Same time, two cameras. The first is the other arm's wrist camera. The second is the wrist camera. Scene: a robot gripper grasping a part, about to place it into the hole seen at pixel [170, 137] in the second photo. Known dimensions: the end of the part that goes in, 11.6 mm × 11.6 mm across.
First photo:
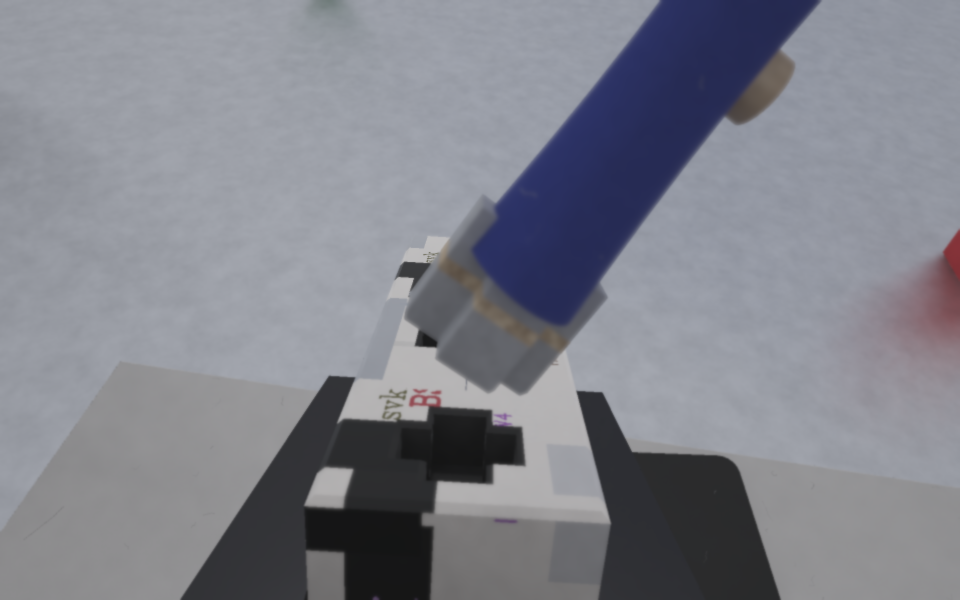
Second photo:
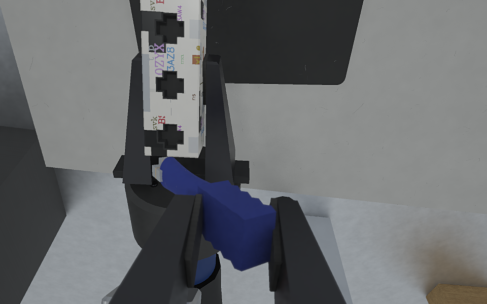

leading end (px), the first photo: (463, 345)
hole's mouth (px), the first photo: (458, 441)
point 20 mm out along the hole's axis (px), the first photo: (468, 262)
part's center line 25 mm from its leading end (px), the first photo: (671, 83)
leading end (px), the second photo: (163, 168)
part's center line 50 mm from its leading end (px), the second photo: (213, 206)
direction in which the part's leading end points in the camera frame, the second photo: [-0.55, -0.24, 0.80]
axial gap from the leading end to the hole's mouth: 17 mm
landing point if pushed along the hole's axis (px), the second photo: (170, 158)
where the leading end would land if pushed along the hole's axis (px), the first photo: (453, 513)
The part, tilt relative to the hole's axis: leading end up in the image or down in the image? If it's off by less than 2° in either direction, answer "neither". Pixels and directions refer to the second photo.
neither
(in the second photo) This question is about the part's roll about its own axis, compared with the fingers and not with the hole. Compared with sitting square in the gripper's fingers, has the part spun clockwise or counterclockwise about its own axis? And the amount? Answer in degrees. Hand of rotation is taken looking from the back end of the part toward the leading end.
counterclockwise, 0.5°
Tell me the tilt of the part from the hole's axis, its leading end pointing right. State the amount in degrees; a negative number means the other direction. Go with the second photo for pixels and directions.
-32.6
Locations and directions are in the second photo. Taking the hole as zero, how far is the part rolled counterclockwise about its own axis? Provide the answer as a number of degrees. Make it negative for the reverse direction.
0.0
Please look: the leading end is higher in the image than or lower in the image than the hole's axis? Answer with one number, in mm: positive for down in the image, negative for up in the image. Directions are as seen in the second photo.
12
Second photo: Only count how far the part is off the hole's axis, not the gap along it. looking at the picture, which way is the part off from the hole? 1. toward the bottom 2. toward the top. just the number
1
